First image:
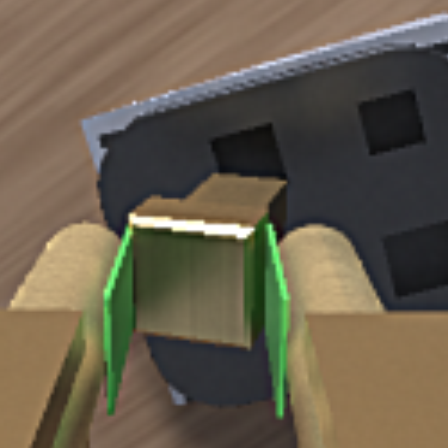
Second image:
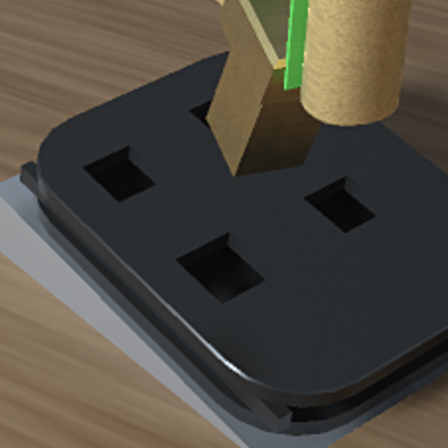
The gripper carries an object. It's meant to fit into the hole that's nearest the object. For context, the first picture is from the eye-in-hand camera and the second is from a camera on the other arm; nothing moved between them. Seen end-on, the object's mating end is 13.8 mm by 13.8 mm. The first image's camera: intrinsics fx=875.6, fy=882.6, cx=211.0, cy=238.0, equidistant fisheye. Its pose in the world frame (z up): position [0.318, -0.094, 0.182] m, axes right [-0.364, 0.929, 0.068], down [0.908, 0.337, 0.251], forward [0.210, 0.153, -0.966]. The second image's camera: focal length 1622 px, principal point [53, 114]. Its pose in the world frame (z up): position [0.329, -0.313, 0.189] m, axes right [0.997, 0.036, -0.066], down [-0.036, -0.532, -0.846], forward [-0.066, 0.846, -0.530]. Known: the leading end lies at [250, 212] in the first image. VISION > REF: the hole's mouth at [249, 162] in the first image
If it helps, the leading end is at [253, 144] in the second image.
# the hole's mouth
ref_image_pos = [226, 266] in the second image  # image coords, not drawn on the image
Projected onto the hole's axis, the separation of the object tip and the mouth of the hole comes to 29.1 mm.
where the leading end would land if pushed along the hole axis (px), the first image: [259, 175]

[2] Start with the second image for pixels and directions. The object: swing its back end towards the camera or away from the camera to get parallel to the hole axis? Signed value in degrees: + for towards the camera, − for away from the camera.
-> -9

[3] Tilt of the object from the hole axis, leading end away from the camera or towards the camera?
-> away
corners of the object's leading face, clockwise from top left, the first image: [218, 177], [283, 183], [282, 246], [218, 239]
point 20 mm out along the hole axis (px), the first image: [242, 184]

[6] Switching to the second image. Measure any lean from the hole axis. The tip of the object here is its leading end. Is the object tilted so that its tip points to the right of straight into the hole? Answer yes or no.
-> no
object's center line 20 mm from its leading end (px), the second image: [281, 73]
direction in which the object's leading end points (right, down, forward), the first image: [0.30, -0.33, 0.89]
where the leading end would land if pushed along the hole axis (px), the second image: [235, 255]

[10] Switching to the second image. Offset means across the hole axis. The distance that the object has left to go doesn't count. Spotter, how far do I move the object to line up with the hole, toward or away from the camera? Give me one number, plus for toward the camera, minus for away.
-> +3 mm

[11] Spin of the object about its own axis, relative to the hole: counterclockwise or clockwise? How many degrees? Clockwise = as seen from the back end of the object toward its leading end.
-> clockwise, 17 degrees

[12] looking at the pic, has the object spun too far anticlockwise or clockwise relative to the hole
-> clockwise
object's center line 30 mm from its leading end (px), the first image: [199, 271]
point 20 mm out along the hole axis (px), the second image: [237, 191]

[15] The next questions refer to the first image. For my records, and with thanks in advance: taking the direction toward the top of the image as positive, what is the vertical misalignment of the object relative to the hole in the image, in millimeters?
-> -3 mm
